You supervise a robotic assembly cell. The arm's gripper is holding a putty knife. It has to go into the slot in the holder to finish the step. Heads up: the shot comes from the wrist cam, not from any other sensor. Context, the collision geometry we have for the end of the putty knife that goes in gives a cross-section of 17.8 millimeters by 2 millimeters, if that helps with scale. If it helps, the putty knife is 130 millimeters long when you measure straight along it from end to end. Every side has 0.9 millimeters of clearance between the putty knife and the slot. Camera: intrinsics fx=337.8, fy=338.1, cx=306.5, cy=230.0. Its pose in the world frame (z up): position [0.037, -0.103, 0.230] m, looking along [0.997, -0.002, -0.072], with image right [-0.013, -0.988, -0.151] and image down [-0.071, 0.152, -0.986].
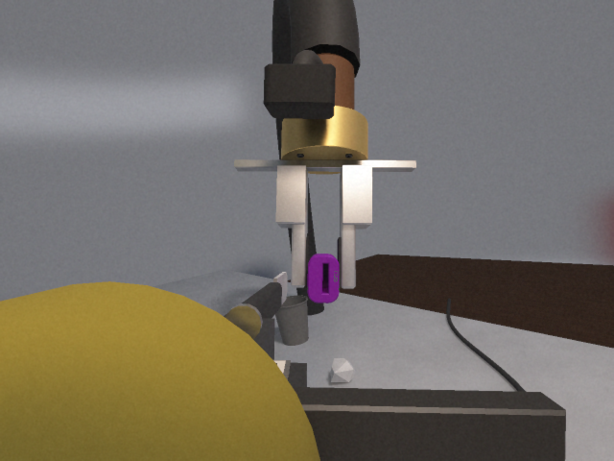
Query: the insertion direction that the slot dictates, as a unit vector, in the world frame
[0.99, -0.04, -0.10]
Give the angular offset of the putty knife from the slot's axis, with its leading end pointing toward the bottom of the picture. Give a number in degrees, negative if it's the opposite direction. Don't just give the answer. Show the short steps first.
Leading end at (286, 283)
50 mm back along its center line: (271, 298)
If it were straight, that would be at (277, 297)
The difference has a component of 1.3 px toward the bottom of the picture
At about 1.96 px/mm, that's 1.3 / 1.96 = 0.7 mm
Its back end leans asin(0.7 / 50) = 1° that way, so its leading end points toward the top of the picture
Answer: -1
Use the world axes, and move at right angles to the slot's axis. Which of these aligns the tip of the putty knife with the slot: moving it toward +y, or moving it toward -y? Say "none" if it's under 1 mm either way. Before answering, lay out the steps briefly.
Move to the right ≈ 25.8 mm, along [-0.05, -0.99, -0.15]
Move toward the bottom of the picture ≈ -3.4 mm, along [-0.09, 0.15, -0.98]
y: 25.8 × -0.99 + -3.4 × 0.15 = -26.1 mm
Answer: -y
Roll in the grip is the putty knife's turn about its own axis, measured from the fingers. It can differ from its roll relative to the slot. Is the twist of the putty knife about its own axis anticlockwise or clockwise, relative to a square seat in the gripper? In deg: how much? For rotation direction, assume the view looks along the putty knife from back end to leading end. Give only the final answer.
0°
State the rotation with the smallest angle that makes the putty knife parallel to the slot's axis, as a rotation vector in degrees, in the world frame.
[0, 0, 3]
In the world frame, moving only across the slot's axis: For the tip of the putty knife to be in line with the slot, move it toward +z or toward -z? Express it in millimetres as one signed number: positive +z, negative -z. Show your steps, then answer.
Move to the right ≈ 25.8 mm, along [-0.05, -0.99, -0.15]
Move toward the bottom of the picture ≈ -3.4 mm, along [-0.09, 0.15, -0.98]
z: 25.8 × -0.15 + -3.4 × -0.98 = -0.5 mm
Answer: -0.5
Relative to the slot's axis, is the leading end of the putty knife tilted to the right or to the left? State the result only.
right
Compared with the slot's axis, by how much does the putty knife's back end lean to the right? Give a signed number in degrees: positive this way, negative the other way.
-3
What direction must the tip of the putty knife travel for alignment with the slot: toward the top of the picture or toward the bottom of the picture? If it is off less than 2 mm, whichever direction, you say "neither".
up
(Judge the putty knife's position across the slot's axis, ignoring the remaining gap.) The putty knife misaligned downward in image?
Yes
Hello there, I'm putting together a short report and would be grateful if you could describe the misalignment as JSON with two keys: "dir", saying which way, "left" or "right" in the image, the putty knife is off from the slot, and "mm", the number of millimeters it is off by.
{"dir": "left", "mm": 25.8}
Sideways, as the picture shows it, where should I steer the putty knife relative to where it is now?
Further right
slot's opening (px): (325, 278)
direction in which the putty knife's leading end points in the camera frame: [0.09, 0.01, 1.00]
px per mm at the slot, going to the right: 1.5
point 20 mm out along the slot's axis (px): (326, 282)
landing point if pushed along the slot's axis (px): (286, 283)
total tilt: 3°
